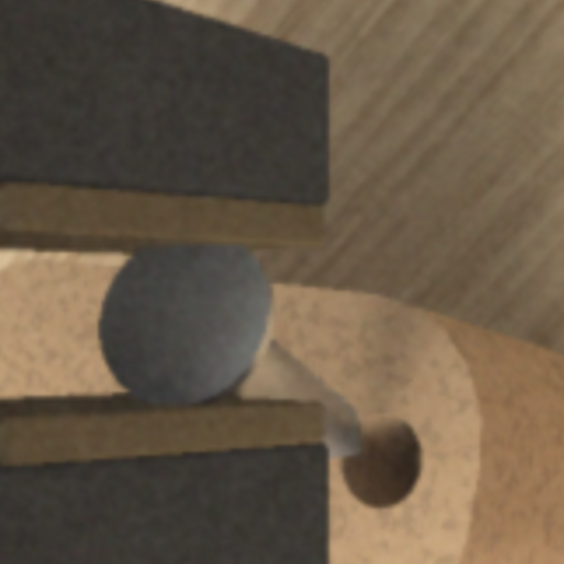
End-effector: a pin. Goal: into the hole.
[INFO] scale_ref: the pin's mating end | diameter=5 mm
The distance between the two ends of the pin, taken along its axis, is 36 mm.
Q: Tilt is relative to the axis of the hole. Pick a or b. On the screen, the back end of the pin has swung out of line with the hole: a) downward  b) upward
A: b
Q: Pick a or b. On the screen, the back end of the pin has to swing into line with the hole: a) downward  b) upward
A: a
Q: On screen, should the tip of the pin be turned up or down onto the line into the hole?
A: up
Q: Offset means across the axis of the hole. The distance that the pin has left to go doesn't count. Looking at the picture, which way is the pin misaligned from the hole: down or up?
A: Up
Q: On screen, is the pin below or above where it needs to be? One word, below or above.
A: above
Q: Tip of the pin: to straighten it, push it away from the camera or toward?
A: Toward
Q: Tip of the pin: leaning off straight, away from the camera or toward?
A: Away
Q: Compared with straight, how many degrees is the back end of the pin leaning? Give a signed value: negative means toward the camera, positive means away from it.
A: -14°
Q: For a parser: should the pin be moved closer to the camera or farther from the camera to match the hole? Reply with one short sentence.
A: It should be moved closer to the camera.
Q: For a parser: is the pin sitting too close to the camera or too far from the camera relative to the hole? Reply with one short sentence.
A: It is too far from the camera.
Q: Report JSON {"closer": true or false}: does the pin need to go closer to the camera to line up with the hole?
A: {"closer": true}
